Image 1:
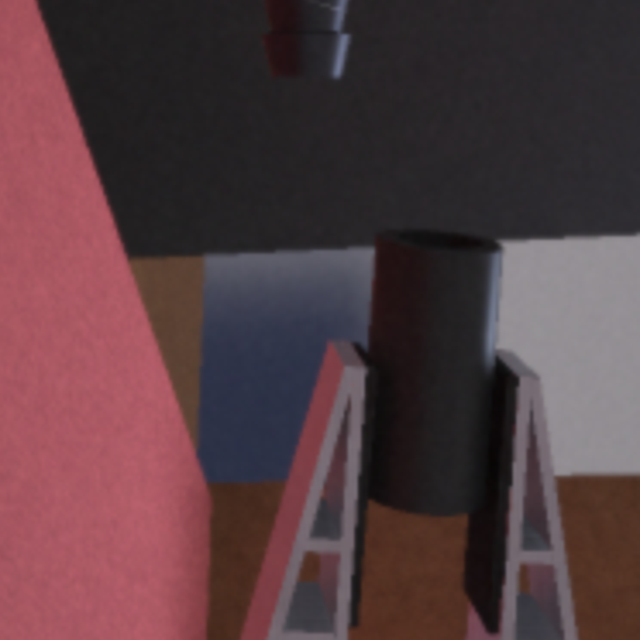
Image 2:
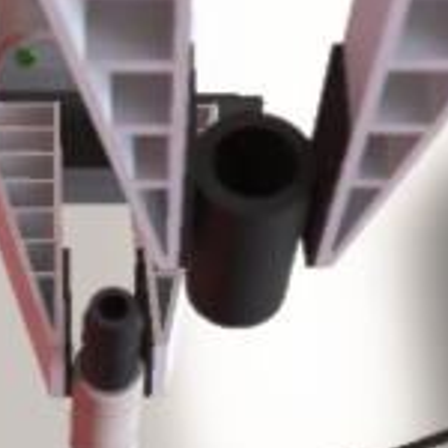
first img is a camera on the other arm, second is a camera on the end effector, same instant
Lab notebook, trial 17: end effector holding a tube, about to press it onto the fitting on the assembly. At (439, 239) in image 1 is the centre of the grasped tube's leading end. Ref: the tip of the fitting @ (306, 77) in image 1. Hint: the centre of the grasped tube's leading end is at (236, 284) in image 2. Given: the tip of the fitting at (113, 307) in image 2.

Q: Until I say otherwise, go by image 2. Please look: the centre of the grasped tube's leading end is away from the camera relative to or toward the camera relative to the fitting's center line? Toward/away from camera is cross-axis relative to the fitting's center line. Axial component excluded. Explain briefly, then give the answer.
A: Image 2: leading end at (236, 284), fitting at (113, 307)
Image 1: leading end at (439, 239), fitting at (306, 77)
Let g be the gap along the axis, d the offset away from image 2's camera, and s the offset to the right in image 2
s ≈ 19.6 mm
In image 2 it looks 5.3 mm out along the axis: 0.52 g + 0.85 d - 0.08 s = 5.3
In image 1 it looks 21.5 mm out along the axis: 1.0 g - 0.01 d = 21.5
Solving: g = 21.4 mm, d = -5.0 mm
Answer: Toward
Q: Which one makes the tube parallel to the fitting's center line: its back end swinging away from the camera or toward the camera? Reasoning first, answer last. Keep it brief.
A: If it were straight, the tube would be seen about 33° from end-on
It's seen about 29° from end-on
Its back end leans 33 - 29 = 4° toward the camera, so its leading end points away from the camera
Answer: Away
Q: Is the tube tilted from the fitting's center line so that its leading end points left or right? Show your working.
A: Leading end at (236, 284)
30 mm back along its center line: (252, 179)
If it were straight, that would be at (265, 166)
The difference has a component of 11.9 px left
At about 7.38 px/mm, that's 11.9 / 7.38 = 1.6 mm
Its back end leans asin(1.6 / 30) = 3° that way, so its leading end points right
Answer: Right
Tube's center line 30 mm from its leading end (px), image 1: (422, 462)
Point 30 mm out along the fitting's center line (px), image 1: (306, 315)
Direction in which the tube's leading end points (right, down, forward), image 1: [0.07, -1.00, -0.04]
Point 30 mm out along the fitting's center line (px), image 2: (121, 206)
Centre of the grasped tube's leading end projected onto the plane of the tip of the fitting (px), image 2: (219, 349)
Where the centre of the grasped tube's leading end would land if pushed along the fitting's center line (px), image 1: (438, 78)
